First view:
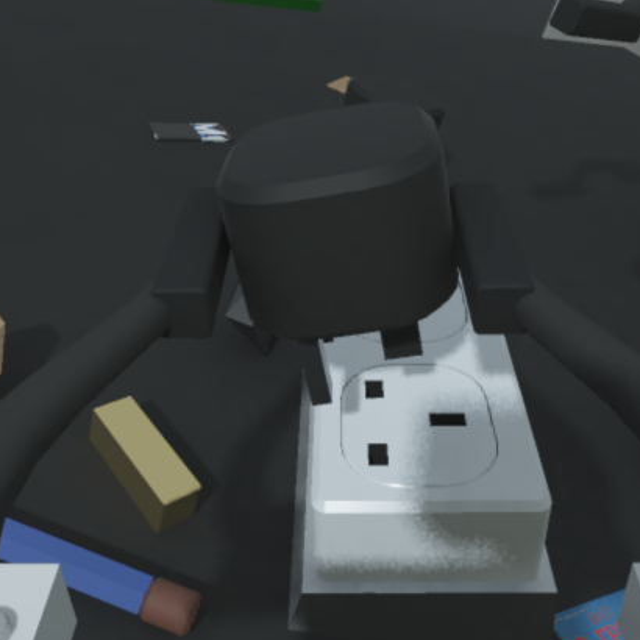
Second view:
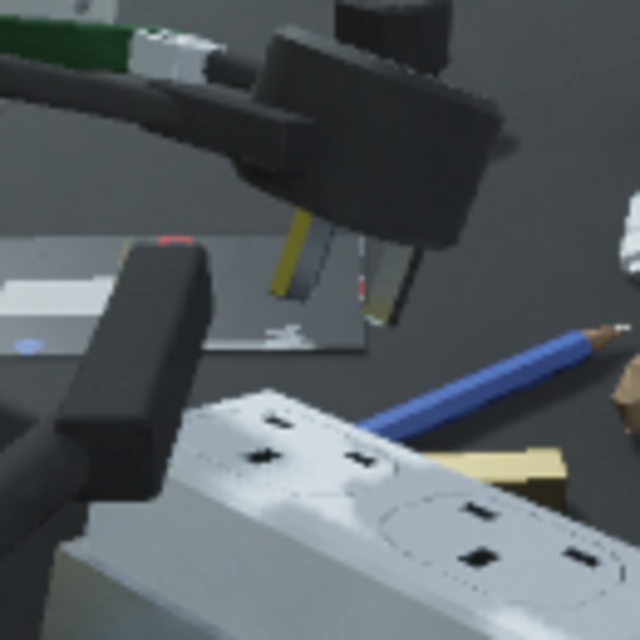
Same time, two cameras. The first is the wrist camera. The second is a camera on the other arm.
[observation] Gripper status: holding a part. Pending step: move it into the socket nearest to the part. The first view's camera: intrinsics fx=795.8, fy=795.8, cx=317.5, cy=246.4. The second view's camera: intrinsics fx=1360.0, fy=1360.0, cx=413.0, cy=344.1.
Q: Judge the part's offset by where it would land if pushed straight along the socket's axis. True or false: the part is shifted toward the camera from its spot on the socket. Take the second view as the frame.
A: False
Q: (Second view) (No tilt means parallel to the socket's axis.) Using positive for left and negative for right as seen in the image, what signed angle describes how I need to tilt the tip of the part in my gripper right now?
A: -10°
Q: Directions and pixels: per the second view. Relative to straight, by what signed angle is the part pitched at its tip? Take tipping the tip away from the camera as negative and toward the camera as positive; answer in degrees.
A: +4°
